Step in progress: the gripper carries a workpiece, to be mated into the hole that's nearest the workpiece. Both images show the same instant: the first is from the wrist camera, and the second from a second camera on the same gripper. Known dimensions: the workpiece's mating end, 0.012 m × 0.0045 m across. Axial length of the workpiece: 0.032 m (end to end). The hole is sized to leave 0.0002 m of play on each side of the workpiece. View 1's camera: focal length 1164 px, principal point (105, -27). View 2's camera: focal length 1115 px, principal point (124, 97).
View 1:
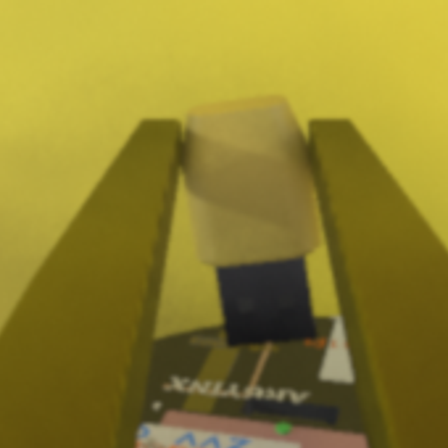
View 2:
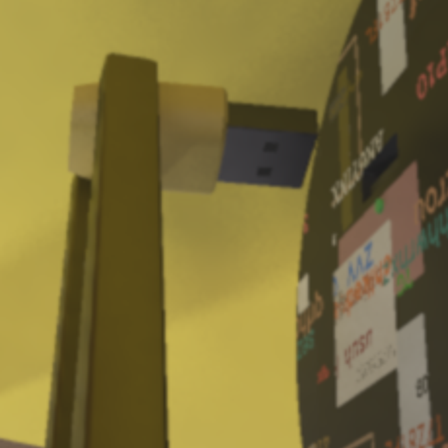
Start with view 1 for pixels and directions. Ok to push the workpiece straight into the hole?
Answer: Not yet. Tilt the workpiece's tail end 7.3° right, pivoting on its tip. Turn it 11.5° clockwise, as seen from its tail end. Shift the workpiece 0.23 cm right and 0.32 cm closer to the camera. Then push it straight in.
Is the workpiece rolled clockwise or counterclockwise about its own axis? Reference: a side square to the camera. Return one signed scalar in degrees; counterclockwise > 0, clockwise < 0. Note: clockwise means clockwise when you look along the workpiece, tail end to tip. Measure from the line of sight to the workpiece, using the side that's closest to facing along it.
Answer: -2.0
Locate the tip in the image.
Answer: (271, 337)
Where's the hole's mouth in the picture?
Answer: (290, 410)
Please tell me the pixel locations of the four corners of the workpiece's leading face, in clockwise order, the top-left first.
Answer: (227, 335), (315, 325), (317, 339), (226, 349)
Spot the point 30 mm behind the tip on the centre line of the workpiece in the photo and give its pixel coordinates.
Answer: (238, 118)
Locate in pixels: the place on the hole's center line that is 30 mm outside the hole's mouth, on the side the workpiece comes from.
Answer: (286, 189)
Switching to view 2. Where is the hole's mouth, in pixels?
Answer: (379, 169)
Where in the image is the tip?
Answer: (309, 150)
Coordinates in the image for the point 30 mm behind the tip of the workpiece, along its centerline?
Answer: (85, 130)
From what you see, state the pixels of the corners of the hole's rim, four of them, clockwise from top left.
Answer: (396, 130), (398, 166), (362, 205), (360, 172)
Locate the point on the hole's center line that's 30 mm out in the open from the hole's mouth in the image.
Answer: (155, 136)
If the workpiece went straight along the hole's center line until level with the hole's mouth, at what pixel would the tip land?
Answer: (370, 159)
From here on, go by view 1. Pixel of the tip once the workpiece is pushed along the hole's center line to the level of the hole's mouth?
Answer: (272, 397)
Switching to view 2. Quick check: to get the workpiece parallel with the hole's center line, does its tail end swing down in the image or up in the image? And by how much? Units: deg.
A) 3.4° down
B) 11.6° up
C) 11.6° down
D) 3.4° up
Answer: D
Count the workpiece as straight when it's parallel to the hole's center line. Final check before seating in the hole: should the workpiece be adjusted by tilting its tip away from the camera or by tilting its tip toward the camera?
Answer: It should be adjusted by tilting its tip 6.6° away from the camera.
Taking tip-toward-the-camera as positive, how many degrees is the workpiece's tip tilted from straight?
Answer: 6.6 degrees
